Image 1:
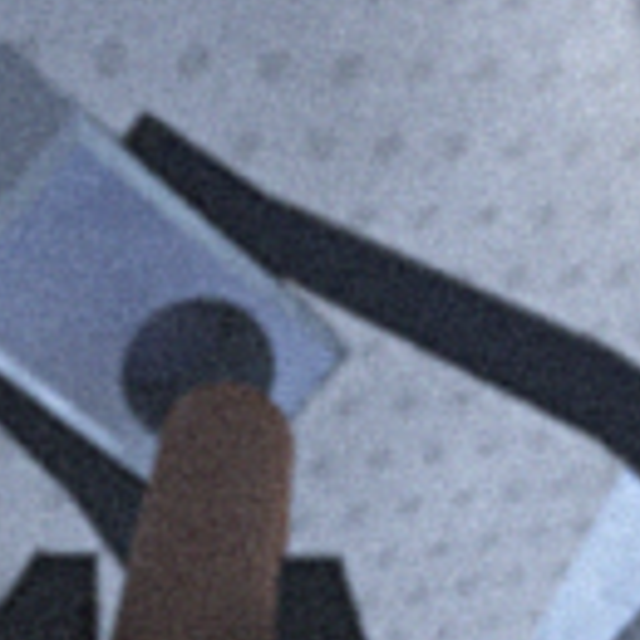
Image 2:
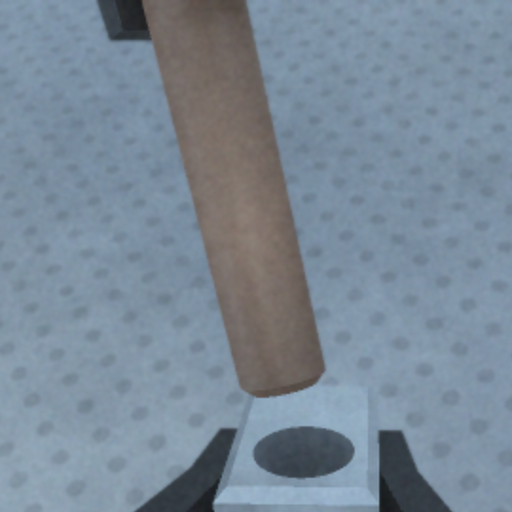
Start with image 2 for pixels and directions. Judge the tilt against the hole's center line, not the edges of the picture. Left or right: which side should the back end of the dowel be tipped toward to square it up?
Right
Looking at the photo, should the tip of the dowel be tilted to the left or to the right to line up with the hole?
To the left.
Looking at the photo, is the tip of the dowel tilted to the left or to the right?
To the right.
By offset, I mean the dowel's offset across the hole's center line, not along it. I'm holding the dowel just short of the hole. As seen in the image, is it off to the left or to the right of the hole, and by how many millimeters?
To the left, 2 mm
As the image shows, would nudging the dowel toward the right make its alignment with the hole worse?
No
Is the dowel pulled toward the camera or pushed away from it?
pulled
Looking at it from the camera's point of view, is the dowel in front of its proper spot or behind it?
front
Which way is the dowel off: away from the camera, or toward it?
toward
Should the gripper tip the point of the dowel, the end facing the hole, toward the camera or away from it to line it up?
Away from it
